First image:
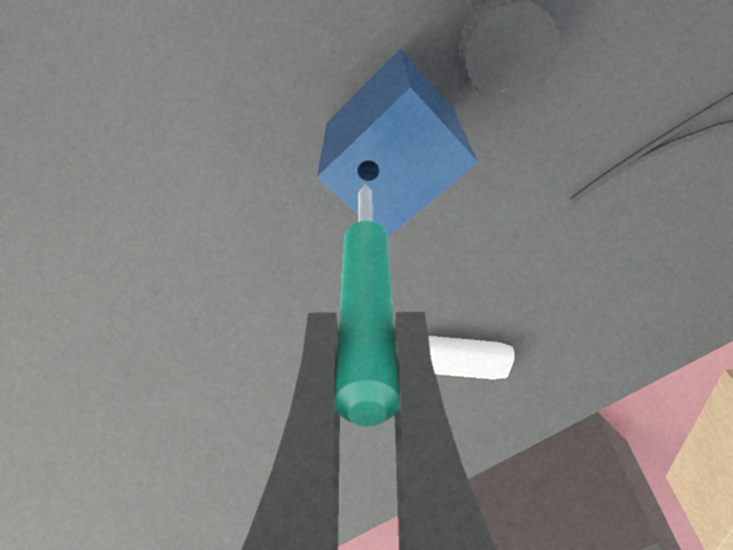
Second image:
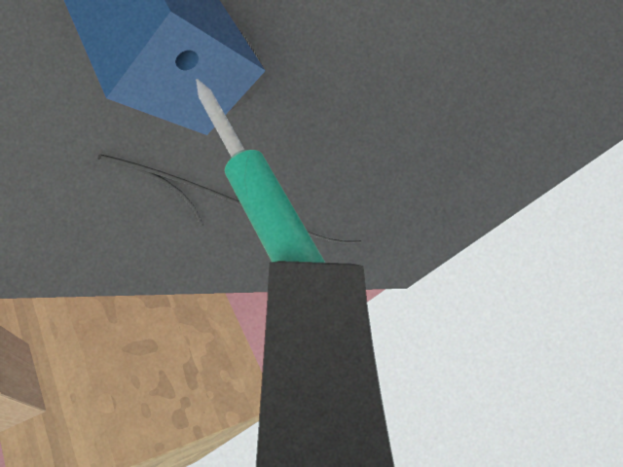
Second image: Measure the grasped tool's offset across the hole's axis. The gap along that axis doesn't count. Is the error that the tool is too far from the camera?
No
